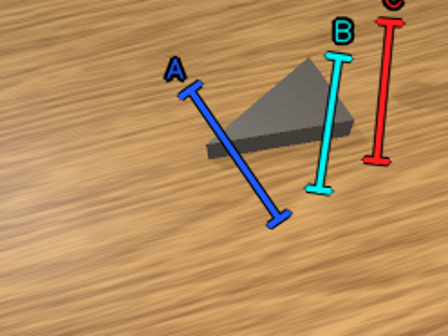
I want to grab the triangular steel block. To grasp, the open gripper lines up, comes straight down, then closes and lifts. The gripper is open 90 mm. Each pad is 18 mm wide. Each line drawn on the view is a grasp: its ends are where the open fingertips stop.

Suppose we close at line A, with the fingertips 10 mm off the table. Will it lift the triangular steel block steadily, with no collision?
Yes
